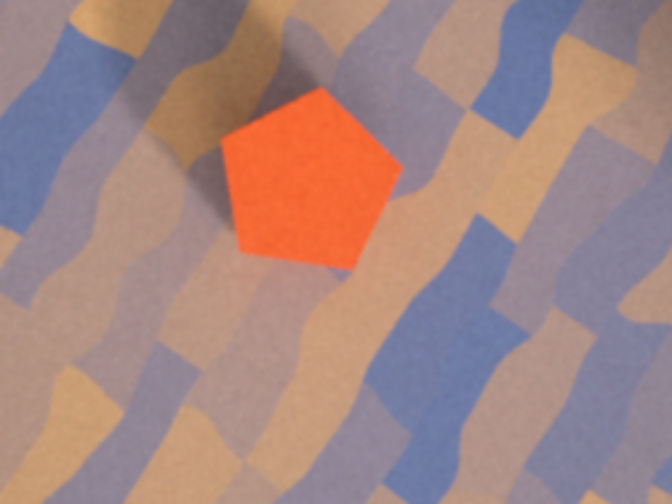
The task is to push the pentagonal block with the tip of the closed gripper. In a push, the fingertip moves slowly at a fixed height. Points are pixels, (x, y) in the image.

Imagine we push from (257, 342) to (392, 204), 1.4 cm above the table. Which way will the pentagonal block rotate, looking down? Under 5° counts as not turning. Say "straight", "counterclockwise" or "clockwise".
counterclockwise
